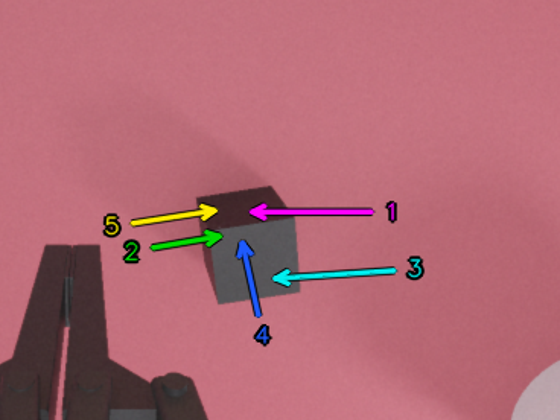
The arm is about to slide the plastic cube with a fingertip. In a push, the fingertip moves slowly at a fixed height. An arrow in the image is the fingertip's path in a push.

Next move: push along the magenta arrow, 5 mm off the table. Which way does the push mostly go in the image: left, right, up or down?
left

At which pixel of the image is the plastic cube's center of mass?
(245, 242)

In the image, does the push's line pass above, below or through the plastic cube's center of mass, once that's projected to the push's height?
Above it

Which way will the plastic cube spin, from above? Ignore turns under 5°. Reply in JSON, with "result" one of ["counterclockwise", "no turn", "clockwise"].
{"result": "counterclockwise"}
